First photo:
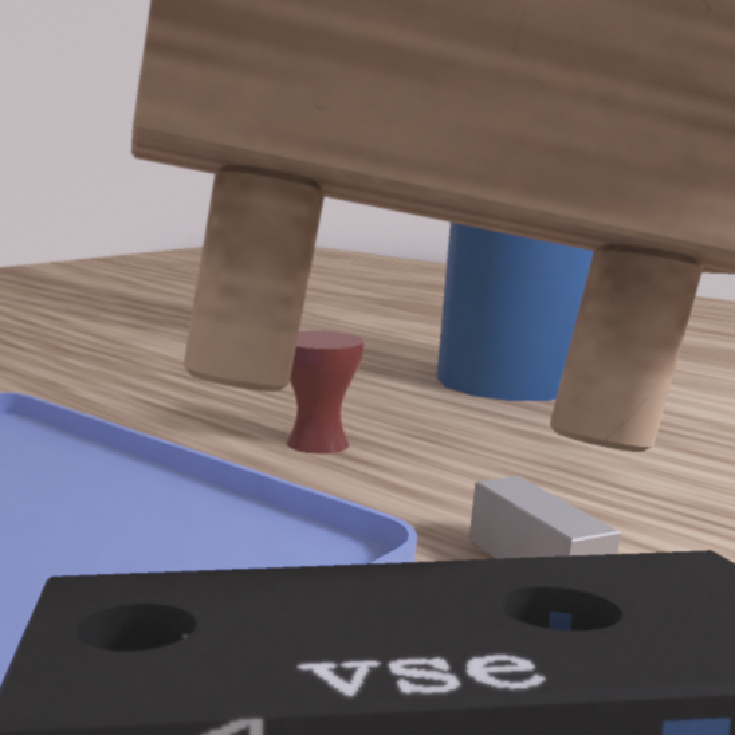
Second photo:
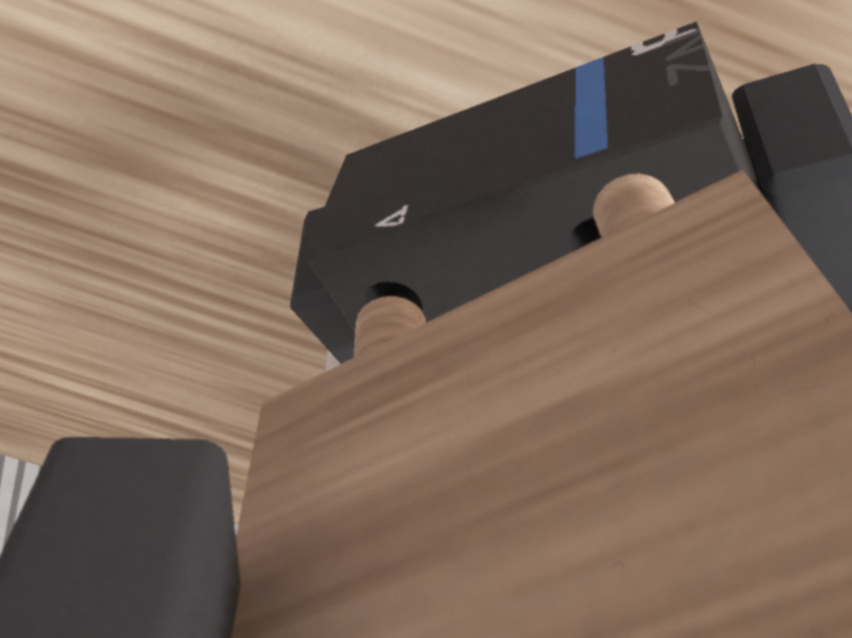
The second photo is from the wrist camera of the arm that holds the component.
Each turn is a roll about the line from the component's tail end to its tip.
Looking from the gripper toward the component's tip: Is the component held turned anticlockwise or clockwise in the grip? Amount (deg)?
Anticlockwise, 32°
